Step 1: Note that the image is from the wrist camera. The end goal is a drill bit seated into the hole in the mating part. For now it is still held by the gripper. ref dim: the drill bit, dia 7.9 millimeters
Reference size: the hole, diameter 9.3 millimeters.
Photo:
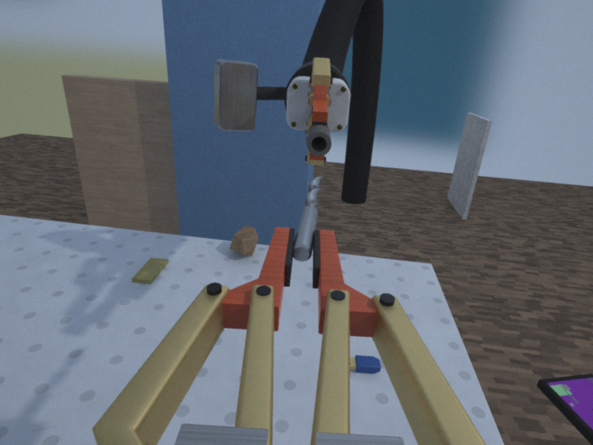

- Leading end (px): [317, 179]
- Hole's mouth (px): [319, 144]
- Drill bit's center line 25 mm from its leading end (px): [313, 195]
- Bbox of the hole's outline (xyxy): [311, 136, 326, 151]
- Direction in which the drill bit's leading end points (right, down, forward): [0.10, -0.44, 0.89]
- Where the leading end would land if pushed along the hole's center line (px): [317, 173]

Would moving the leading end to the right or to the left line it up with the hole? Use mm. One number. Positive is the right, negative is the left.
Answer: +1.5

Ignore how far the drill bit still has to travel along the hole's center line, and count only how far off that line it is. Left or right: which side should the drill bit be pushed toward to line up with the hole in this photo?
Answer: right

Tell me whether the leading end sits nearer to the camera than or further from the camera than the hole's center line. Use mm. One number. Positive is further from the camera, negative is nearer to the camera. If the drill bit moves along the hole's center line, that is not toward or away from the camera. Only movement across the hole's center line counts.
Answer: +18.4

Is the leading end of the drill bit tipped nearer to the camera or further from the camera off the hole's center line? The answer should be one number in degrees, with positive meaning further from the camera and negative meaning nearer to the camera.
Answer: +1

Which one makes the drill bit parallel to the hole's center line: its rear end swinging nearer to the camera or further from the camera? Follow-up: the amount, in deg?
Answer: 1° further

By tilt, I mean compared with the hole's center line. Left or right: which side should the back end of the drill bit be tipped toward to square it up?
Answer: Right

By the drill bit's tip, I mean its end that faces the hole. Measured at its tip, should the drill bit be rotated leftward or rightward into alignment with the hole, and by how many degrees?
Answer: Leftward, 4°
